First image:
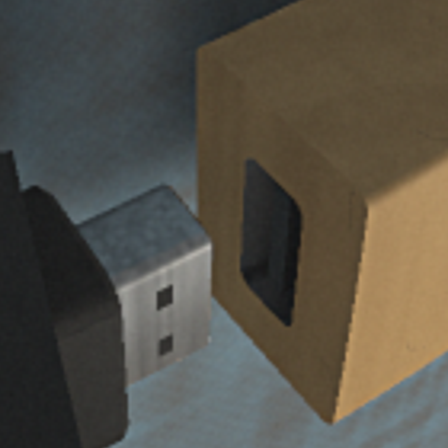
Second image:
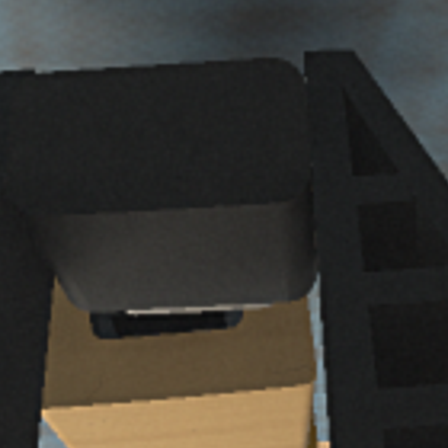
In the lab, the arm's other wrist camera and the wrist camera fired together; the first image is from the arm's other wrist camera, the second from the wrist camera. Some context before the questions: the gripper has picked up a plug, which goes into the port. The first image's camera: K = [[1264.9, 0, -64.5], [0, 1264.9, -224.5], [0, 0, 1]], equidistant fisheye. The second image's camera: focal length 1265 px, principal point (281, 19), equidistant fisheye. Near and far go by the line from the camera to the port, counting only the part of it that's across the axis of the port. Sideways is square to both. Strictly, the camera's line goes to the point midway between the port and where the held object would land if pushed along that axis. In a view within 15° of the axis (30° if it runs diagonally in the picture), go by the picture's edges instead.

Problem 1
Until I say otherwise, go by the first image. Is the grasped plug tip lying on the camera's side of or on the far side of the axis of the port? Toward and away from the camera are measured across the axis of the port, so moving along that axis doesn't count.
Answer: Camera's side
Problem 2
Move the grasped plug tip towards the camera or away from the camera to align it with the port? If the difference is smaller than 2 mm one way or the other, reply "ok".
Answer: Away
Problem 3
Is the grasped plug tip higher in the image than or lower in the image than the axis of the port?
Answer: Higher
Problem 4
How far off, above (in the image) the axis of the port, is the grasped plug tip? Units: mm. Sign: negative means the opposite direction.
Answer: 1.3
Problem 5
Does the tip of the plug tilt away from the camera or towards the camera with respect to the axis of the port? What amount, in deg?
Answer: 3° towards
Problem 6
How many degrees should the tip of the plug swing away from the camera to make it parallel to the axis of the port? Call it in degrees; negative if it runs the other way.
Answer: 3
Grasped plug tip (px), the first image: (189, 266)
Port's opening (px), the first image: (269, 245)
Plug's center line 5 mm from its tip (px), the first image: (122, 300)
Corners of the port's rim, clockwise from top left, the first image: (245, 150), (303, 207), (290, 333), (239, 277)
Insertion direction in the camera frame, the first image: [0.90, -0.29, 0.32]
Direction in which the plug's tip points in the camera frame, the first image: [0.91, -0.32, 0.27]
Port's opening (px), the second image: (164, 299)
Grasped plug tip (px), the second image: (199, 279)
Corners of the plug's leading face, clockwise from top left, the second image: (123, 250), (275, 242), (278, 307), (123, 315)
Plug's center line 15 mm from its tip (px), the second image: (178, 209)
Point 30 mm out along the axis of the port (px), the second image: (129, 165)
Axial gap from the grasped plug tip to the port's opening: 7.2 mm
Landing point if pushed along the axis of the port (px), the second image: (204, 304)
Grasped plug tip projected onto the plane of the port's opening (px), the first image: (278, 219)
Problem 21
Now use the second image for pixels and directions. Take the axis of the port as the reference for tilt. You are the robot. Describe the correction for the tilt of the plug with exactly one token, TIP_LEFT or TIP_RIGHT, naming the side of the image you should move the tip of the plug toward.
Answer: TIP_LEFT
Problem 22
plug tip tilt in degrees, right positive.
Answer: 2
